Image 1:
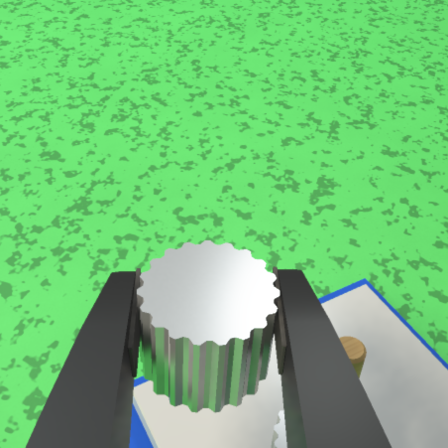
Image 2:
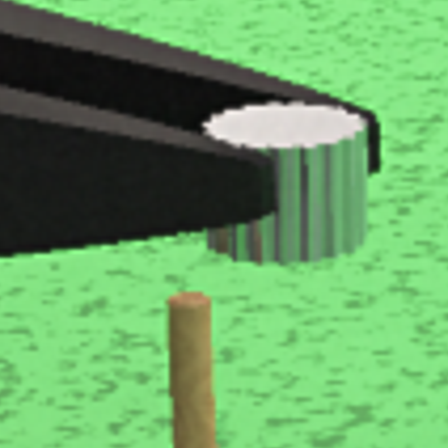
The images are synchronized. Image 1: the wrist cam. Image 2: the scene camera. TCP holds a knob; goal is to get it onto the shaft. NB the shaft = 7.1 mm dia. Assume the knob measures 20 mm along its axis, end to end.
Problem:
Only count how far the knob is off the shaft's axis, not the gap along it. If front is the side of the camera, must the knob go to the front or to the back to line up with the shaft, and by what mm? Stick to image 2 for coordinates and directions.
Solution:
To the front, 26.8 mm.
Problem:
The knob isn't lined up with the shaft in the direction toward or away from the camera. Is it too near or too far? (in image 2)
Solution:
Too far
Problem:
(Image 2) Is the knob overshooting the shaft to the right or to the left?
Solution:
right
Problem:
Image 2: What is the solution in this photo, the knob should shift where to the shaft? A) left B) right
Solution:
A
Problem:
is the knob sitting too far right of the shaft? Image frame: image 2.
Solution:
yes
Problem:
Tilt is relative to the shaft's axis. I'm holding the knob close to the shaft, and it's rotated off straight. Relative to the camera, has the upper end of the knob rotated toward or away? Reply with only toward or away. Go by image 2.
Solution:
toward
